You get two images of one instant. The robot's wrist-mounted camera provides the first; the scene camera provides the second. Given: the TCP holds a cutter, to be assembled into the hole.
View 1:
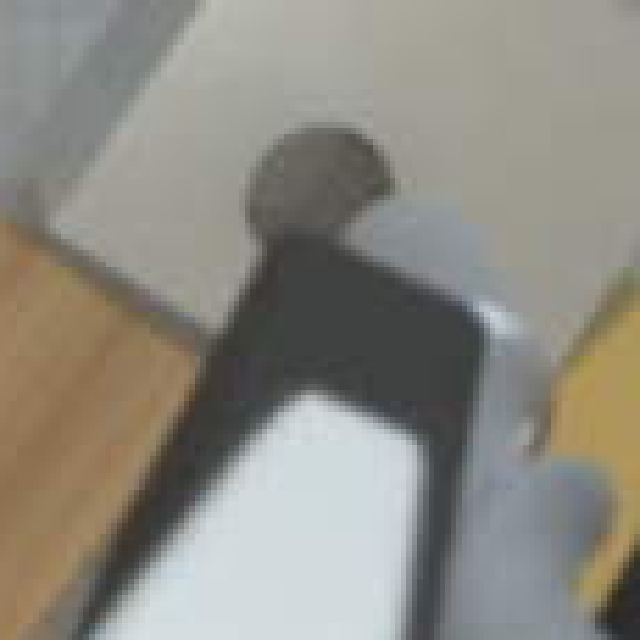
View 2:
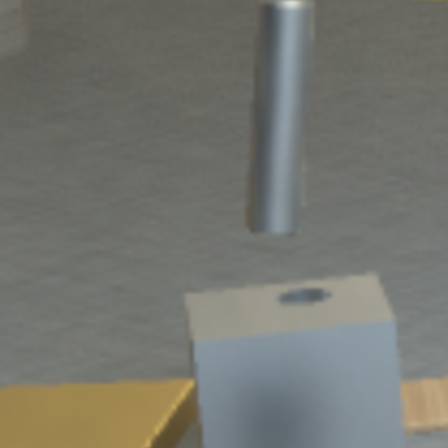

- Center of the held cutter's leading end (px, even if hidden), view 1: (408, 271)
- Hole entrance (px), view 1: (320, 200)
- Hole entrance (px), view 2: (303, 296)
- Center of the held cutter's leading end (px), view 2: (272, 232)
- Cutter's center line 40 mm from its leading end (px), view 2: (285, 41)
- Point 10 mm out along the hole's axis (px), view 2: (299, 250)
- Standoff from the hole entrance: 14 mm
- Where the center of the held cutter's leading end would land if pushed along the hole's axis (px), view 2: (279, 299)
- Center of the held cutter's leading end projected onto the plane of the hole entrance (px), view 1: (374, 231)

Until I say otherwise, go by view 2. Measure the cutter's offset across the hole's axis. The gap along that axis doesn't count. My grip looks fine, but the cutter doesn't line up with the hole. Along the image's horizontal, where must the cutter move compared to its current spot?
To the right of it.

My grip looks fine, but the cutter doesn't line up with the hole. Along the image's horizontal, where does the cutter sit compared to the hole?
To the left of it.

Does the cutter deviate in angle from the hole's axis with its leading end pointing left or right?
Left

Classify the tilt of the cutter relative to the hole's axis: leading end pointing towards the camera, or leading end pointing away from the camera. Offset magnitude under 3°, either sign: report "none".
none

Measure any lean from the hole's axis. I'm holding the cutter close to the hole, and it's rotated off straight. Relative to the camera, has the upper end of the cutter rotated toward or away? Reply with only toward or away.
away

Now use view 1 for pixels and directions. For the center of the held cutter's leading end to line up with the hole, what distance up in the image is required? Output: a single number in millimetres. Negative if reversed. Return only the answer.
+3

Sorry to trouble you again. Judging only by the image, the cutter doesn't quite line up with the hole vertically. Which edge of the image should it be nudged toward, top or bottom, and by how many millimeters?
Top, 3 mm
